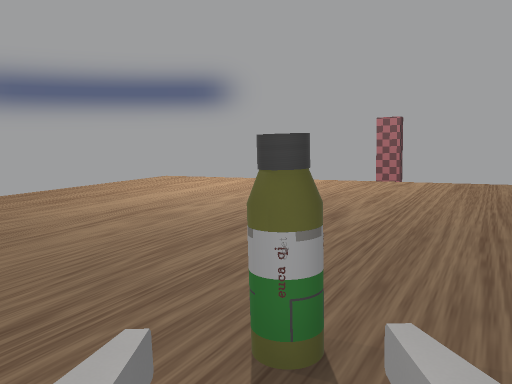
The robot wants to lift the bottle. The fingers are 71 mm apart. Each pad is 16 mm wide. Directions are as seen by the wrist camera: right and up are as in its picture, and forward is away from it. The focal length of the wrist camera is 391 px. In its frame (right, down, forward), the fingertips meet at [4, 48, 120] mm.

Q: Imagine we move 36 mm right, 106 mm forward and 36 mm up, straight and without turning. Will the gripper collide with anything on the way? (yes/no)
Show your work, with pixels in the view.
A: Path of the gripper's tip: [267, 348] to [324, 212]
Height above the table: 53 mm to 75 mm
After 94 mm, a finger hits the bottle at [250, 242].
Answer: yes
